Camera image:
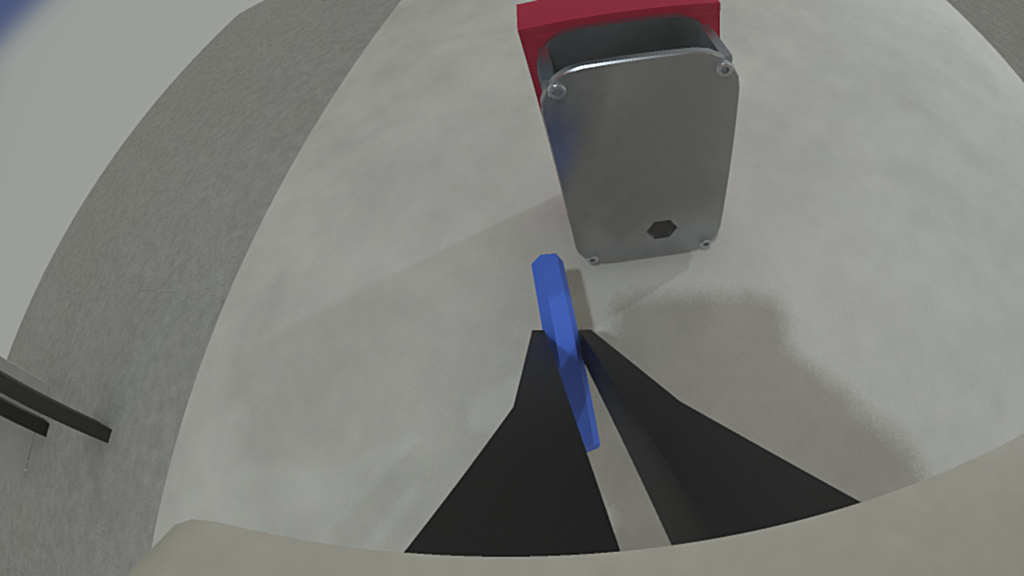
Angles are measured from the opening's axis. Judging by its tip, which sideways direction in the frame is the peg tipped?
Left
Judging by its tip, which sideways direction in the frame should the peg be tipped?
Right
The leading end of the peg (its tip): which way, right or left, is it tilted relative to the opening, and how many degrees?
Left, 6°
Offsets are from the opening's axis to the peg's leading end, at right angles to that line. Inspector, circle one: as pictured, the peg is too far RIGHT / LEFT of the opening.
Left
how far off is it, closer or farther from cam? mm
closer, 11.8 mm
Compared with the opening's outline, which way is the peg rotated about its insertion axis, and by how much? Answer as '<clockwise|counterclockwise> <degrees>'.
clockwise 15
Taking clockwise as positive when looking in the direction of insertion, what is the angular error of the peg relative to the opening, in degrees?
15°
